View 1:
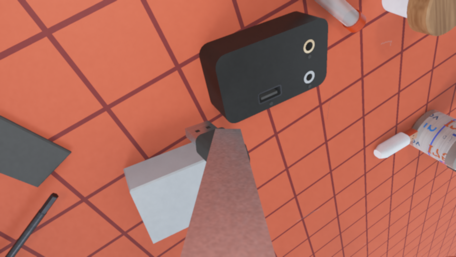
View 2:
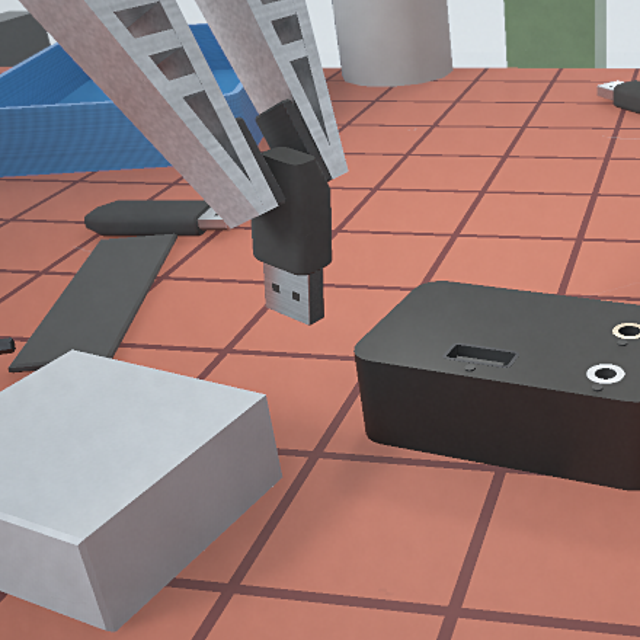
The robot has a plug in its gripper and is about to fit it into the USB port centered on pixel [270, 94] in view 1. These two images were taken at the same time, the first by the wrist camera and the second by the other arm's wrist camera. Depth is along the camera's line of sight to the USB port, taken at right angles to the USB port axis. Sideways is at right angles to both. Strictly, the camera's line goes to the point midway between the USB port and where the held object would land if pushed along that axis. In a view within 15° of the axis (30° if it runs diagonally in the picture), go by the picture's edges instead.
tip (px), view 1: (197, 128)
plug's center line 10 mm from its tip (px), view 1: (208, 137)
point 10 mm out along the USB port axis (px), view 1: (281, 102)
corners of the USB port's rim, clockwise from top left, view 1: (258, 94), (280, 85), (280, 94), (260, 103)
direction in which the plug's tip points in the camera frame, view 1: [-0.55, -0.42, 0.72]
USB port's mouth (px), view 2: (481, 355)
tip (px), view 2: (294, 312)
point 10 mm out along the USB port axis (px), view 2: (477, 308)
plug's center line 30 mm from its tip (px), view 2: (289, 173)
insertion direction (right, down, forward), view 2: [0.04, 0.88, 0.48]
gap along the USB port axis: 2.7 mm
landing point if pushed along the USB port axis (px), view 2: (297, 324)
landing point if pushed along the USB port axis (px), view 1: (194, 125)
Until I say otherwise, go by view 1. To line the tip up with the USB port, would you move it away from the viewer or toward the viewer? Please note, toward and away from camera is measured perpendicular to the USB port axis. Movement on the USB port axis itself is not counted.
away
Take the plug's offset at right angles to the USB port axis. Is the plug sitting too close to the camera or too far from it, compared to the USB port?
Too close
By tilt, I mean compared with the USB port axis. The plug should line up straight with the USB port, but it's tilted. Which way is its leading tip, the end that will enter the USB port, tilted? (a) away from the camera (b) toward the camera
b
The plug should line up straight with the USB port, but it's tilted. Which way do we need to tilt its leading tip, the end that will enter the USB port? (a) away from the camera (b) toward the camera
a
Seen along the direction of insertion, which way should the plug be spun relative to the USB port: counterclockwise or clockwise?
It should be spun counterclockwise.
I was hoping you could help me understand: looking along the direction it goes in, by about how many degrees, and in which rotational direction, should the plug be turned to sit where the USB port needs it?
11° counterclockwise
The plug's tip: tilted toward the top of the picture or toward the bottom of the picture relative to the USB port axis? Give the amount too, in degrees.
down, 7°
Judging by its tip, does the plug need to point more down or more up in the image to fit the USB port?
up
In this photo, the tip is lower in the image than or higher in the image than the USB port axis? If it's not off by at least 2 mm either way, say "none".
lower
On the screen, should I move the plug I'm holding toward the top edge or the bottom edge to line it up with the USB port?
top
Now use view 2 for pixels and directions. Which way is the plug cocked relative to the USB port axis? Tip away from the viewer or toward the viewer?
away
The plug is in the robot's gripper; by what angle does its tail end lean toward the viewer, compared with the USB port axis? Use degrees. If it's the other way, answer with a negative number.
+3
